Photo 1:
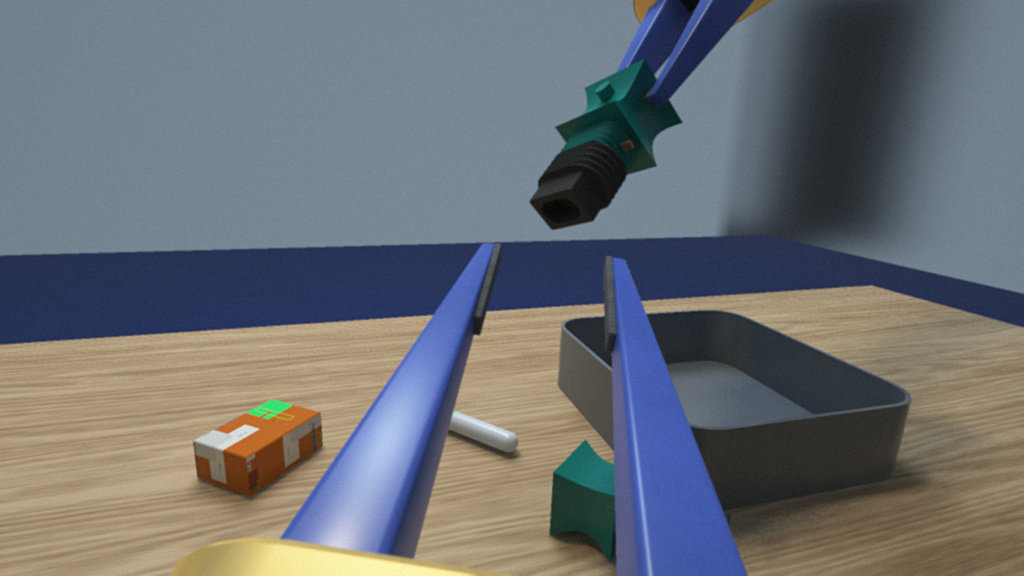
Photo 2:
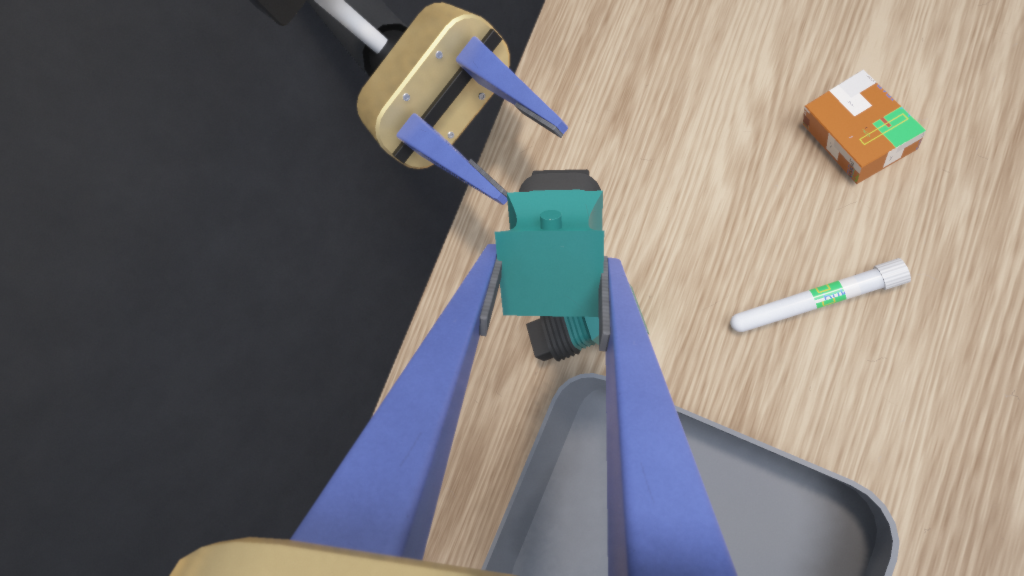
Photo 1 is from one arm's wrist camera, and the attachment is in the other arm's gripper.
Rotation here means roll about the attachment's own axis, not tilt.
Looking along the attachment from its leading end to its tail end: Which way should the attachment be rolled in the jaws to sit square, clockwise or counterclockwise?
Counterclockwise
